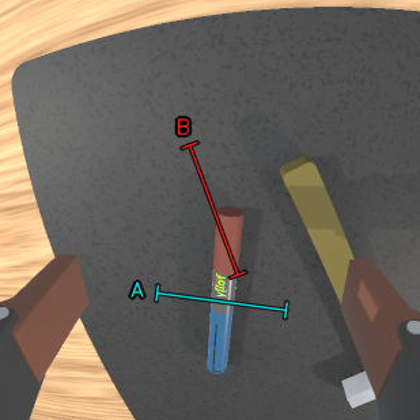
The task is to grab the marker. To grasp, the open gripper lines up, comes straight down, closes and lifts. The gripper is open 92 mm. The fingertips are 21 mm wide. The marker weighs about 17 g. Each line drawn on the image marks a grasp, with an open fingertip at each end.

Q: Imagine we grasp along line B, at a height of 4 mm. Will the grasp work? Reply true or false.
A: false
